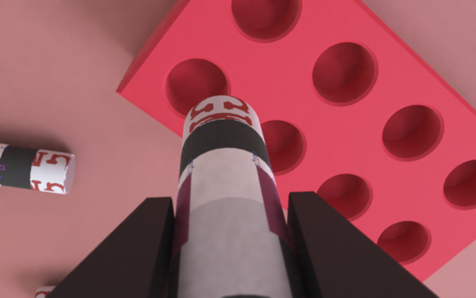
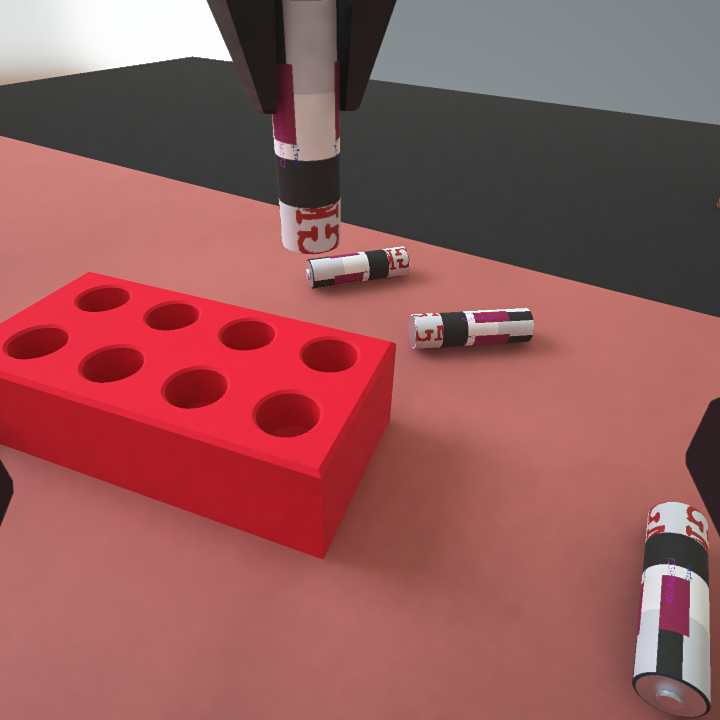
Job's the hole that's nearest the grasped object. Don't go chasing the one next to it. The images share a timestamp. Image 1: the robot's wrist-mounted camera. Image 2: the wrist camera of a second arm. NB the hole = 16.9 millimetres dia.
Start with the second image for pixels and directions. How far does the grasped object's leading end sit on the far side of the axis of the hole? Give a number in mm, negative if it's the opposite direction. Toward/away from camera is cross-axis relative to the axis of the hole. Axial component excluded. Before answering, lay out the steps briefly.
The second image: tip at (311, 242), hole at (330, 353)
The first image: tip at (222, 130), hole at (196, 90)
Let g be the gap along the axis, d the offset away from the second image's camera, and s the offset to the right in the second image
s ≈ -4.4 mm
In the second image it looks 27.2 mm out along the axis: 0.81 g + 0.59 d + 0.01 s = 27.2
In the first image it looks 6.9 mm out along the axis: 0.33 g + 0.93 d - 0.13 s = 6.9
Solving: g = 38.7 mm, d = -6.9 mm
Answer: -6.9

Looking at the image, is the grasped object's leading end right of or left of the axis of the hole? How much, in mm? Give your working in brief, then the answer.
Tip at (311, 242), hole at (330, 353)
Gap along the axis ≈ 39.1 mm
Pushed straight in, it lands at (315, 368)
Its miss has a component of 14.9 px left
Scale that way ≈ 3.4 px/mm
Offset = 14.9 / 3.4 = 4.4 mm
Answer: 4.4 mm left

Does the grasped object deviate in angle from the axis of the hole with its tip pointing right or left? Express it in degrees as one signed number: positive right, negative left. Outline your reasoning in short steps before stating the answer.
Tip at (311, 242)
30 mm back along its center line: (305, 110)
If it were straight, that would be at (307, 110)
The difference has a component of 2.1 px left
At about 4.76 px/mm, that's 2.1 / 4.76 = 0.4 mm
Its tail end leans asin(0.4 / 30) = 1° that way, so its tip points right
Answer: 1
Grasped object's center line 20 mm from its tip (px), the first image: (226, 185)
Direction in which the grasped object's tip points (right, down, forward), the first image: [-0.06, -0.45, 0.89]
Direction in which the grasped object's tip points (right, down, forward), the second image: [-0.01, 0.80, 0.61]
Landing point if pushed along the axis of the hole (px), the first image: (219, 68)
